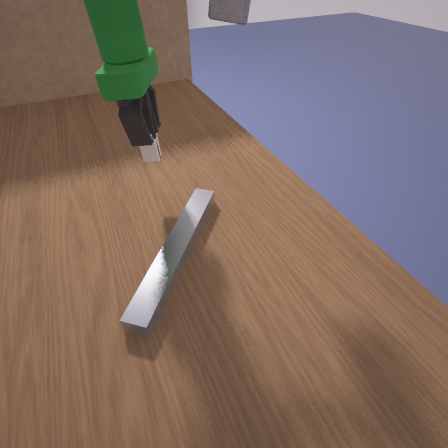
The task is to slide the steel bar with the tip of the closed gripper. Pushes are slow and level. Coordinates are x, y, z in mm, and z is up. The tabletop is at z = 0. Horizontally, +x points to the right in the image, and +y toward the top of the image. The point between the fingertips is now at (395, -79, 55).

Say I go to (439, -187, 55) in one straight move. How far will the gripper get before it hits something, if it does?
All the way
